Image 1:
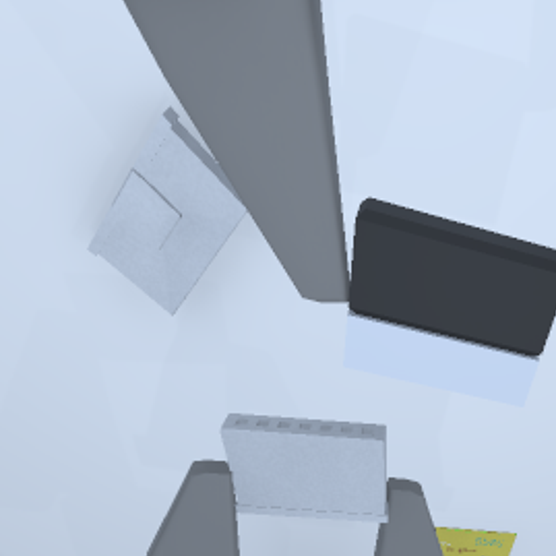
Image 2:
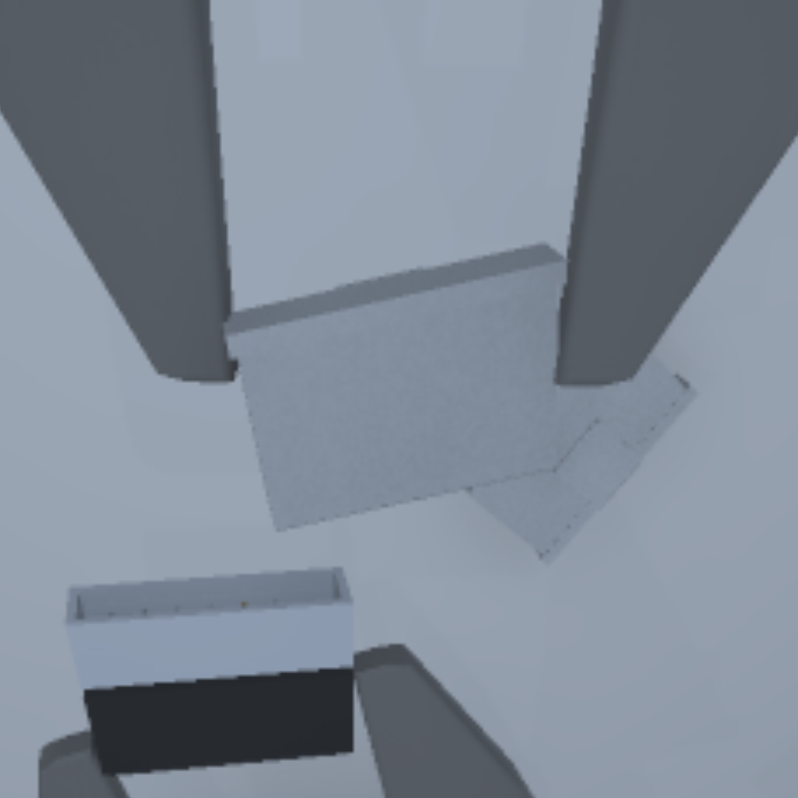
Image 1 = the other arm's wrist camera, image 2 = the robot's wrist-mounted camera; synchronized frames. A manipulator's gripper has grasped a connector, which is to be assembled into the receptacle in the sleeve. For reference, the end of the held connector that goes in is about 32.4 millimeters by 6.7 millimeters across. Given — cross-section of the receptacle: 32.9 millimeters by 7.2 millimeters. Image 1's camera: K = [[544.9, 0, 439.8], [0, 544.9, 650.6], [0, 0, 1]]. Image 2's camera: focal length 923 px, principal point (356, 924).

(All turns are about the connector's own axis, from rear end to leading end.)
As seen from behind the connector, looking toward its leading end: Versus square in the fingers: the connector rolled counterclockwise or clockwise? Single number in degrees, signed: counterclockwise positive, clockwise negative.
+11
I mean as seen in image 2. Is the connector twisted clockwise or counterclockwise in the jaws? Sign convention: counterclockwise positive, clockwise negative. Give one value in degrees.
+11
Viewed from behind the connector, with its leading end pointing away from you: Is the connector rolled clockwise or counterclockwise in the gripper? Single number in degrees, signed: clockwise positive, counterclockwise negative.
-11
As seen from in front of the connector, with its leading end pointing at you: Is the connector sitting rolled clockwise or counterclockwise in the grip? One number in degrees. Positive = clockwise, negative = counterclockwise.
+11
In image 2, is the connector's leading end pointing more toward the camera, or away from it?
Away
